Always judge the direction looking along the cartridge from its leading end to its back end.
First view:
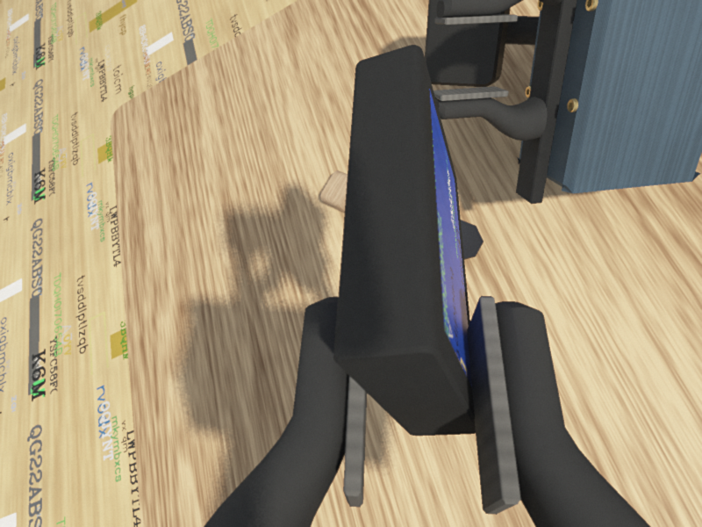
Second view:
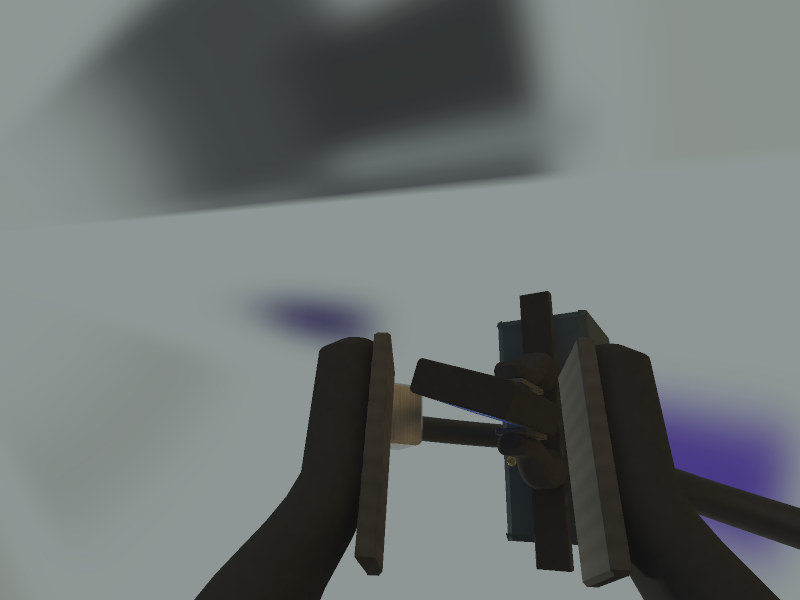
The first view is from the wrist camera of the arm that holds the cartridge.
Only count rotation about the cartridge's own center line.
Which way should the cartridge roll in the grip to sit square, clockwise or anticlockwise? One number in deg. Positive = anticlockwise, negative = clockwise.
18
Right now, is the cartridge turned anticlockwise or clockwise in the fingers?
Clockwise
